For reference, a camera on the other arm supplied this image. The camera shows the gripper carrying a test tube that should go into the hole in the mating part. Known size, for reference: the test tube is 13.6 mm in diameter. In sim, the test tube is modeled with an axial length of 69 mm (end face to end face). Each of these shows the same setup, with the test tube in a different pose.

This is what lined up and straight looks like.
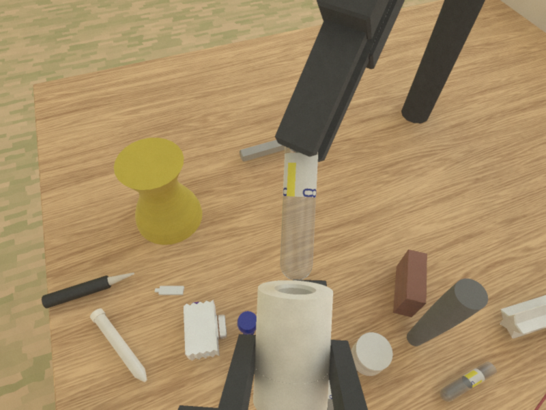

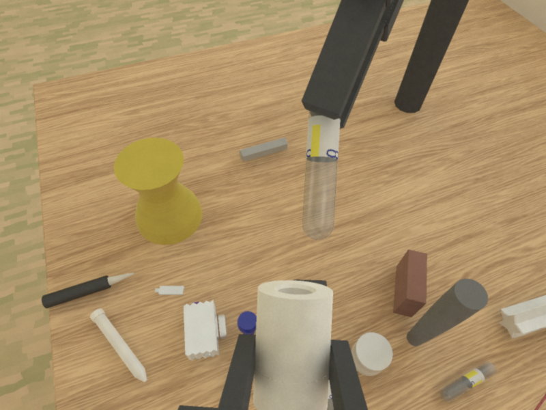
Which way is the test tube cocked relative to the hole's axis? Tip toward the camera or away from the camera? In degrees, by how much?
toward, 5°
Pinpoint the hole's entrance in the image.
(295, 289)
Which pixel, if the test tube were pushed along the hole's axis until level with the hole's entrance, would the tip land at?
(314, 287)

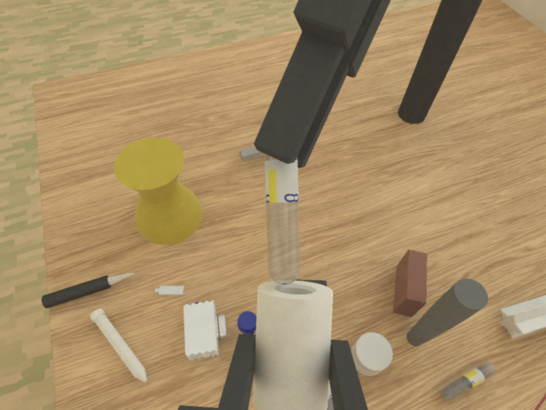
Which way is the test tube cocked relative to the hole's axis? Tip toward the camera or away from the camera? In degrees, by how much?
toward, 1°
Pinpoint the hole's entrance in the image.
(295, 289)
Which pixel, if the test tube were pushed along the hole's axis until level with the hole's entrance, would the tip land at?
(284, 287)

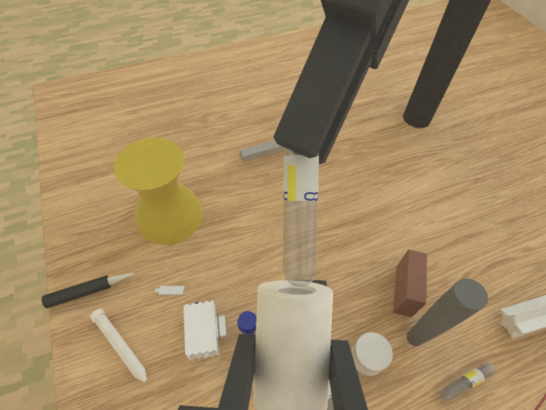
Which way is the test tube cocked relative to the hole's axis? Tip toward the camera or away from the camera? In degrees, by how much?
away, 2°
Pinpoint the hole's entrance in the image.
(295, 289)
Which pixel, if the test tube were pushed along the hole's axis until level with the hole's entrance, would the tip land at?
(299, 292)

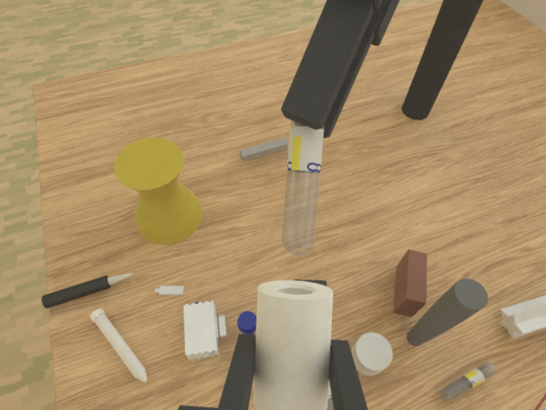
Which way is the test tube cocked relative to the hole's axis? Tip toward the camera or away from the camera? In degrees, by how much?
0°
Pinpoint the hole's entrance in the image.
(295, 289)
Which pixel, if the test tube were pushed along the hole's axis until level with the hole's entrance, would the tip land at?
(295, 288)

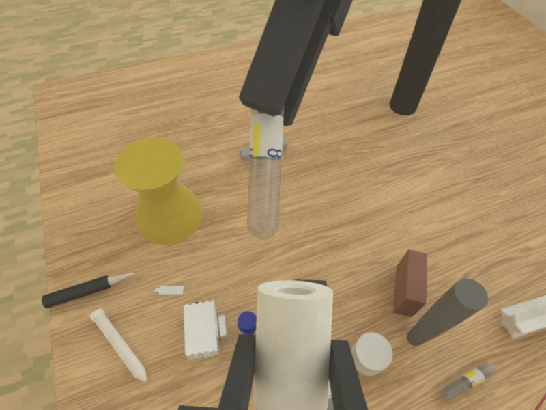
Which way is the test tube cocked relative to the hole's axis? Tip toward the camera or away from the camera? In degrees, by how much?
0°
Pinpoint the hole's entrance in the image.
(295, 289)
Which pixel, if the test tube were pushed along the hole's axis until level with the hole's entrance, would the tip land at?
(260, 284)
